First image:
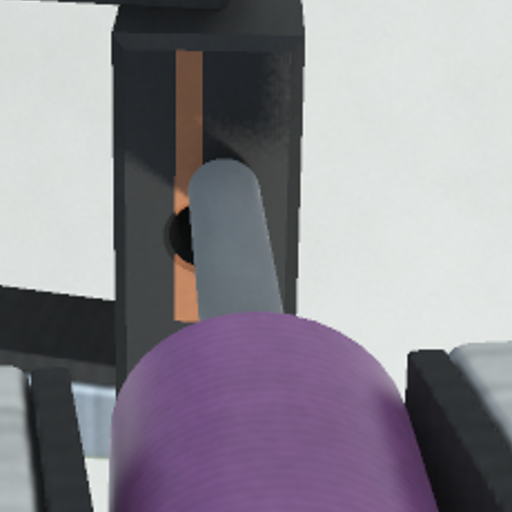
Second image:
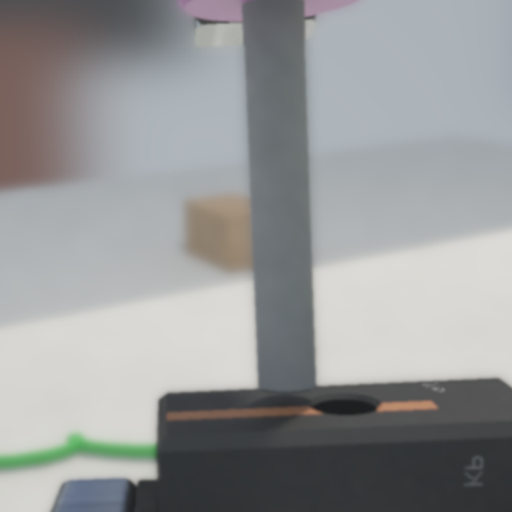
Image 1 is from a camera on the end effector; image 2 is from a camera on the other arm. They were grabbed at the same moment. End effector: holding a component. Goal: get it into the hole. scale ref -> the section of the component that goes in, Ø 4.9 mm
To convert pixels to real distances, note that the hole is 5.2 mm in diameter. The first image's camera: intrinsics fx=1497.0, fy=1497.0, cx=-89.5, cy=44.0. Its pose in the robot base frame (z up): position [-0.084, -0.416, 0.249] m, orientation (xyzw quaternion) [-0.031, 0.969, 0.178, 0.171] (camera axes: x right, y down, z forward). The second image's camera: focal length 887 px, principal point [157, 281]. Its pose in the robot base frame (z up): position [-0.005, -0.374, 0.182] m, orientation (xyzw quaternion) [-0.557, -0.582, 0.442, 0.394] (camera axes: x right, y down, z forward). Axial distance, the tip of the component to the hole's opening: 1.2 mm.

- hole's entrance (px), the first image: [204, 237]
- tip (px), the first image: [223, 189]
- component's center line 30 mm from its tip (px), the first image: [256, 427]
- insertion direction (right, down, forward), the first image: [0.21, -0.32, 0.92]
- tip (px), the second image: [287, 387]
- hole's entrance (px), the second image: [344, 404]
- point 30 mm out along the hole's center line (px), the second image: [338, 19]
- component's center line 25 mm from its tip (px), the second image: [275, 78]
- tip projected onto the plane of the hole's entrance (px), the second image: [287, 401]
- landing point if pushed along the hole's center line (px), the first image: [223, 182]
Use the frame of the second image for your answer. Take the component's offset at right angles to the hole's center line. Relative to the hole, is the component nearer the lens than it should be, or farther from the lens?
Farther
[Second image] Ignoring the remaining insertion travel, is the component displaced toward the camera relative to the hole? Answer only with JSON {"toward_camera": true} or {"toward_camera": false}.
{"toward_camera": false}
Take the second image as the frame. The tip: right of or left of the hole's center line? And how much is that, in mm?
left, 5 mm
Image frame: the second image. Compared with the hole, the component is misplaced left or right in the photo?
Left
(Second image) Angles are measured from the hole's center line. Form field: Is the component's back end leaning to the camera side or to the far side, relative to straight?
The back end leans 4° to the far side.
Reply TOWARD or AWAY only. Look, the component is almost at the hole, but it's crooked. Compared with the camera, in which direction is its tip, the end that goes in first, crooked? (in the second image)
TOWARD
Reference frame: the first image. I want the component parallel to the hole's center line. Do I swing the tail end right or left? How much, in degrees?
left, 4°
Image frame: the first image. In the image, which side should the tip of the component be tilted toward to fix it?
Right
